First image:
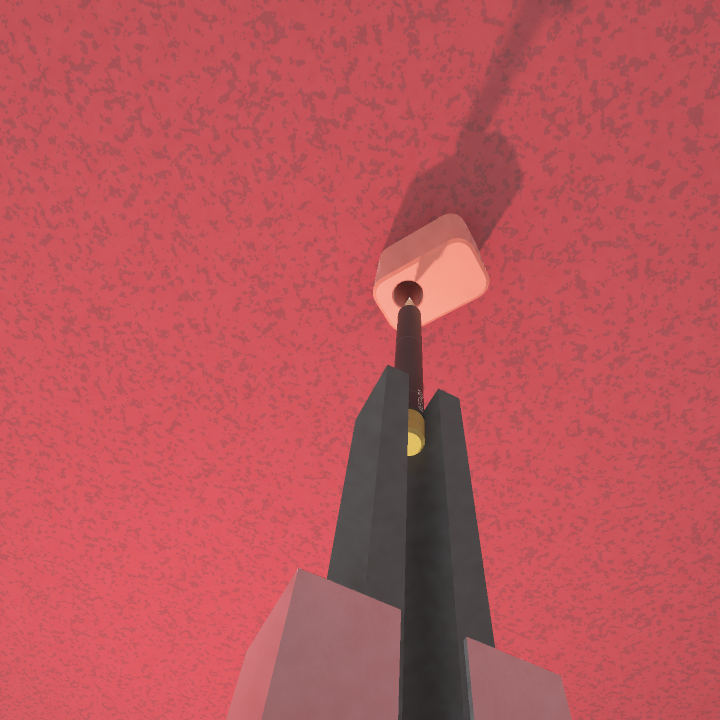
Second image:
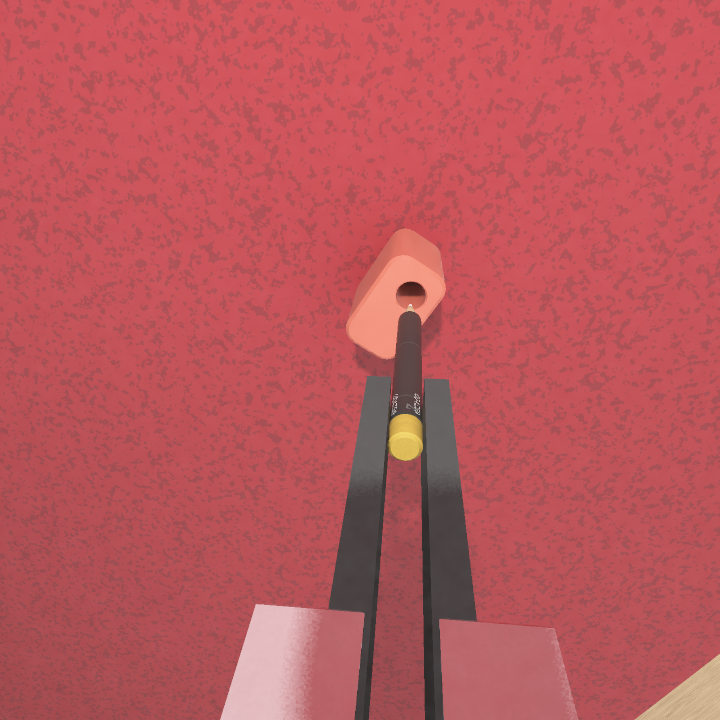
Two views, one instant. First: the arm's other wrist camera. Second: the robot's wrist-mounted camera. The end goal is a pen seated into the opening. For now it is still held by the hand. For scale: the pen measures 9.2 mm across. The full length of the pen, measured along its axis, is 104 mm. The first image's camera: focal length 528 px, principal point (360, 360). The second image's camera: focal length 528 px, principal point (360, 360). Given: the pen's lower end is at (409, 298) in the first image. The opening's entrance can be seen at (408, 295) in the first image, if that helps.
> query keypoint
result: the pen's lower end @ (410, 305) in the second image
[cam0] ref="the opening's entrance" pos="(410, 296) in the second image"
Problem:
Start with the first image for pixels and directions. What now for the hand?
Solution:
It's lined up and straight, so slide it straight in.

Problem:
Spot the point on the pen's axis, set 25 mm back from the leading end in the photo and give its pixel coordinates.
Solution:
(409, 321)

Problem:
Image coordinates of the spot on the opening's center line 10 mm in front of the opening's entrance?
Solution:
(407, 303)

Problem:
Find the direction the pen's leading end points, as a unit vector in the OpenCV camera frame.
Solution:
[0.09, -0.46, 0.88]

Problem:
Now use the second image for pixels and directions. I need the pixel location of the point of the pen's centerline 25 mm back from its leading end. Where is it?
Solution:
(409, 327)

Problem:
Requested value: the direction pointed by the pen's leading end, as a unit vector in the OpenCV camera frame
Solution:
[0.10, -0.45, 0.89]

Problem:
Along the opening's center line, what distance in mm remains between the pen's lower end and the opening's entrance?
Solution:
7 mm

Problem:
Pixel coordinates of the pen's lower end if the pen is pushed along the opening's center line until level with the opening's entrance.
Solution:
(410, 299)

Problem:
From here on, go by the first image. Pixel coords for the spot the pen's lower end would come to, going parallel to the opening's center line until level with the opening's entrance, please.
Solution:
(409, 292)
